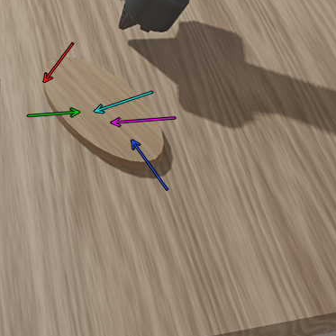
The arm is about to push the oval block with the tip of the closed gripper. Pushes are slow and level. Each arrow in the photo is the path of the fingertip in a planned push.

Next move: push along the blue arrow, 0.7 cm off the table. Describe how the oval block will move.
It slides along with almost no turn.
